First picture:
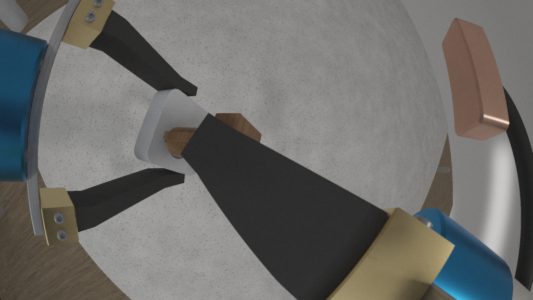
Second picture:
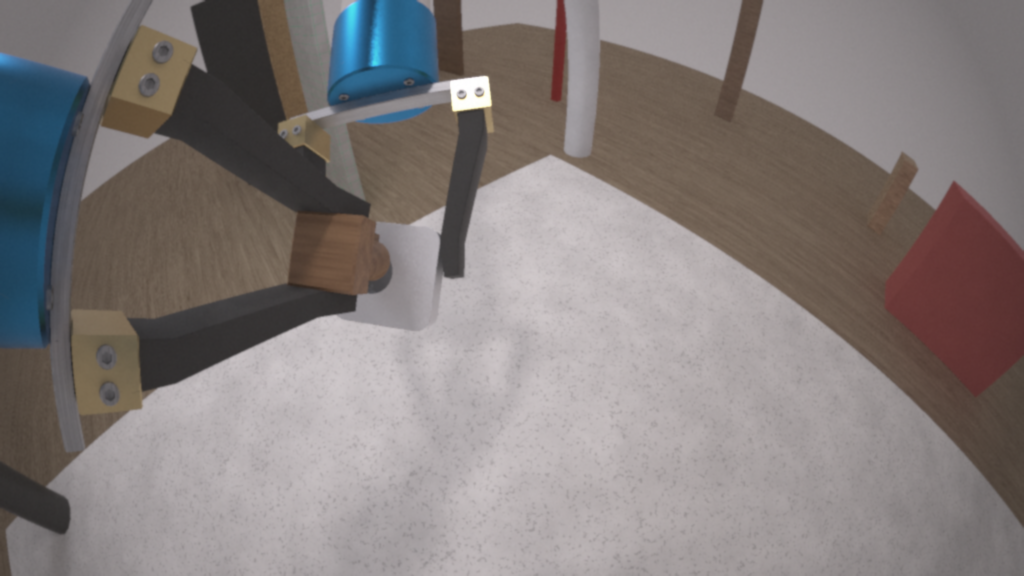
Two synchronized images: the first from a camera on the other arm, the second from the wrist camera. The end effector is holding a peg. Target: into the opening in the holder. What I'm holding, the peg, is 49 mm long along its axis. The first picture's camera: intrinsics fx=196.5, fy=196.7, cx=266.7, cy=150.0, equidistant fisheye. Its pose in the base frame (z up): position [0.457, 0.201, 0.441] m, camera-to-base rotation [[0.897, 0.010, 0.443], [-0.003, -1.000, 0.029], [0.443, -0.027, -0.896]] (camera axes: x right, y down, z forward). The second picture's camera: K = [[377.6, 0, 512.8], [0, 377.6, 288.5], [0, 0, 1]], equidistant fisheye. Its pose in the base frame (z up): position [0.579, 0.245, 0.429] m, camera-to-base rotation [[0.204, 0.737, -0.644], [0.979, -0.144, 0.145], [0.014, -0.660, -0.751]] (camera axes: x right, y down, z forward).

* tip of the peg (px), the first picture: (177, 141)
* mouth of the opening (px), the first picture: (180, 143)
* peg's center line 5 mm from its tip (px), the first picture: (182, 141)
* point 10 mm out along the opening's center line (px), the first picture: (191, 145)
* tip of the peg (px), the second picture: (371, 260)
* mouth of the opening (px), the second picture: (371, 271)
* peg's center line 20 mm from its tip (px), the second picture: (354, 257)
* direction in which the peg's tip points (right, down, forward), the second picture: [-0.04, -0.01, 1.00]
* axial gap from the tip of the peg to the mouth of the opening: 2.0 mm
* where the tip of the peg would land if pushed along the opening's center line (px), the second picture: (372, 260)
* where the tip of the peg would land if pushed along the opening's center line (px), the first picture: (175, 141)
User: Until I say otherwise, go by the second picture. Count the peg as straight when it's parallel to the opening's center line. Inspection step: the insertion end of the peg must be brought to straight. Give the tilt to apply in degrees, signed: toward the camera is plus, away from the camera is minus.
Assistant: 2.2°
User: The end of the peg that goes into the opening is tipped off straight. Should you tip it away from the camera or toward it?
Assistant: toward
